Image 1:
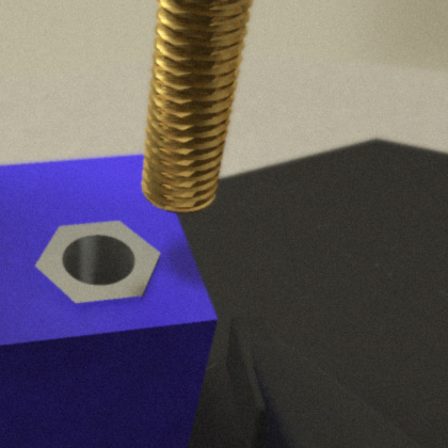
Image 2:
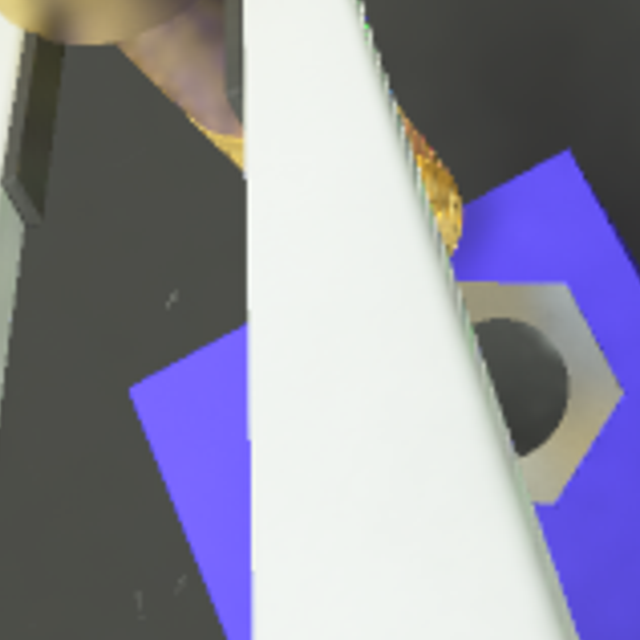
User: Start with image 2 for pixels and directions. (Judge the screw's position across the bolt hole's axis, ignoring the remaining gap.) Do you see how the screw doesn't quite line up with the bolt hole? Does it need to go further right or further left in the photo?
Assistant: It needs to go further right.
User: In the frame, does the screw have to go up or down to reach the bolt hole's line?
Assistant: It has to go down in the frame.
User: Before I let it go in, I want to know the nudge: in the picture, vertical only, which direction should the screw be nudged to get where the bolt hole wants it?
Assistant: Down
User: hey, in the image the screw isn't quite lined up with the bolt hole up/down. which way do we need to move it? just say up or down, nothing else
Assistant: down
